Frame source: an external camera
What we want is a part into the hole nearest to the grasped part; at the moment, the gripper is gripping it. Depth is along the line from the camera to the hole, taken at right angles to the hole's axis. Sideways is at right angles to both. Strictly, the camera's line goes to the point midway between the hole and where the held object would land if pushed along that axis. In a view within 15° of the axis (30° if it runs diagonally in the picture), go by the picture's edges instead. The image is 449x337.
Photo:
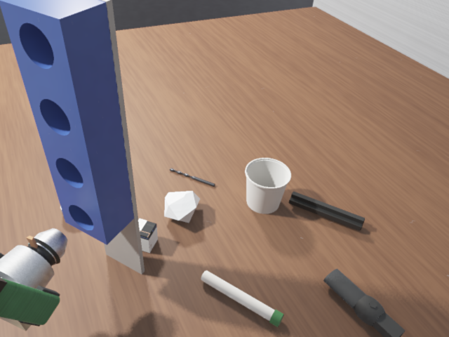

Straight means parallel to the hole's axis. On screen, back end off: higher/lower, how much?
Lower, 6°
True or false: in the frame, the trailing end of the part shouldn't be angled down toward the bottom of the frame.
True
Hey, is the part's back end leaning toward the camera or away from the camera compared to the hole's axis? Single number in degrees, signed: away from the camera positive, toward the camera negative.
-2
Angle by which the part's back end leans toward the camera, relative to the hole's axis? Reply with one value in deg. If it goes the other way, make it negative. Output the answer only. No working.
2
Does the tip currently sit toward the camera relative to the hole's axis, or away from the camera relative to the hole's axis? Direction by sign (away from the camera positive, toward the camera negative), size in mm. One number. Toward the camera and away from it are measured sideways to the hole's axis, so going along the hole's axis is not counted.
16.8
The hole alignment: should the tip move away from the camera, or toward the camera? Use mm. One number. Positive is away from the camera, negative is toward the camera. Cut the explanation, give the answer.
-16.8
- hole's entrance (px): (81, 217)
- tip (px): (59, 235)
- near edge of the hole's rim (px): (86, 213)
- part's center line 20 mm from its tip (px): (41, 254)
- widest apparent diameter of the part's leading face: 20 px
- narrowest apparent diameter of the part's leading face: 8 px
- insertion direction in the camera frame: [0.49, -0.54, 0.68]
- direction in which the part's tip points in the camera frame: [0.40, -0.61, 0.69]
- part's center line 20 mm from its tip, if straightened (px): (39, 252)
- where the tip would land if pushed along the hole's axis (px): (74, 223)
